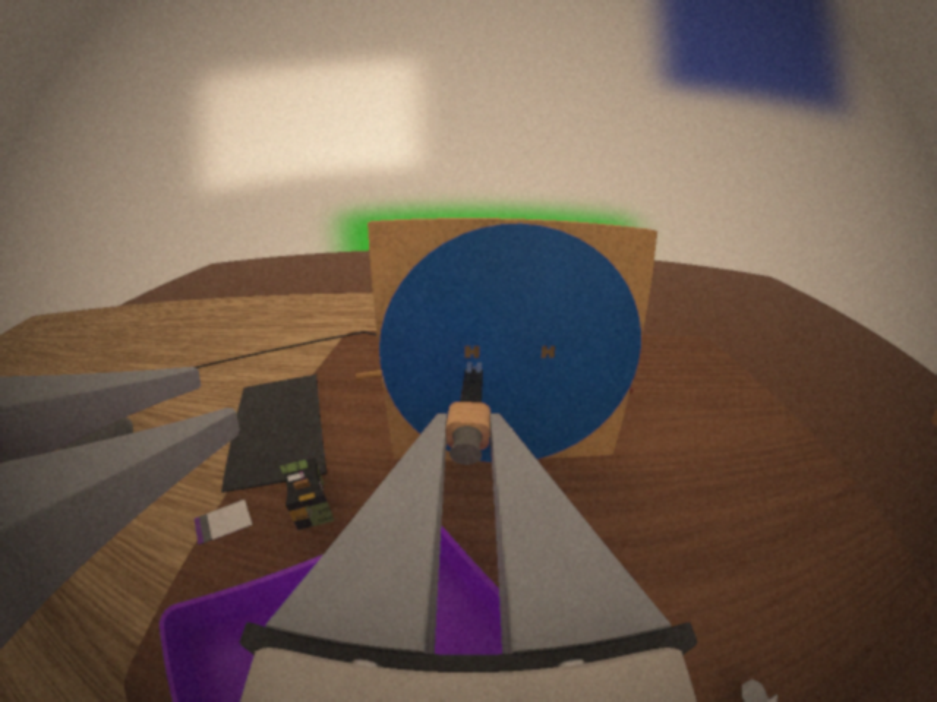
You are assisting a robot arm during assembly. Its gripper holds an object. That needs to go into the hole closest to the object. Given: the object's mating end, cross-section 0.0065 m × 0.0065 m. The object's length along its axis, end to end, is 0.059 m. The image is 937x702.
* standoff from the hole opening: 0.0230 m

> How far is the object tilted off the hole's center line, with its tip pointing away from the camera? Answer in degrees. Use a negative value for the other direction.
0
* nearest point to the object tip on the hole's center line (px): (472, 373)
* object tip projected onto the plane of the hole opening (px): (473, 347)

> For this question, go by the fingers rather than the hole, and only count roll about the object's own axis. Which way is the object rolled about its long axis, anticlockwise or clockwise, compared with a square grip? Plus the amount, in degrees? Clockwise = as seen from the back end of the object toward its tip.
Hard to tell from this view: probably between 12 degrees clockwise and 19 degrees anticlockwise. I'd look again from closer, or from another side.
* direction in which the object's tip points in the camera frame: [0.06, -0.44, 0.90]

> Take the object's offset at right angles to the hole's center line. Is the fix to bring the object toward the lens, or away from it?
Away from the lens, 2.9 mm.

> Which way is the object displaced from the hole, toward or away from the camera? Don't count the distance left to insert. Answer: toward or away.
toward

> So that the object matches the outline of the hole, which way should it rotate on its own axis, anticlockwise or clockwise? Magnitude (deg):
Hard to tell from this view: probably between 20 degrees clockwise and 11 degrees anticlockwise. A closer look or another angle would help.

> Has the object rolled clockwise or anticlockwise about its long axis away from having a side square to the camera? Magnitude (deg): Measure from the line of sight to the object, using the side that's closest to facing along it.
Can't tell exactly from this view: somewhere between 11 degrees clockwise and 21 degrees anticlockwise. I'd look again from closer, or from another side.

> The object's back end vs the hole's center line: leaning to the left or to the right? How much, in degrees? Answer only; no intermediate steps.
left, 4 degrees

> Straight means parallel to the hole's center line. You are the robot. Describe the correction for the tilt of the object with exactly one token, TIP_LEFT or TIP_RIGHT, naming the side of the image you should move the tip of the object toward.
TIP_LEFT
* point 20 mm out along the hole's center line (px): (472, 370)
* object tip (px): (474, 368)
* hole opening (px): (472, 352)
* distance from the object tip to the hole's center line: 0.0030 m
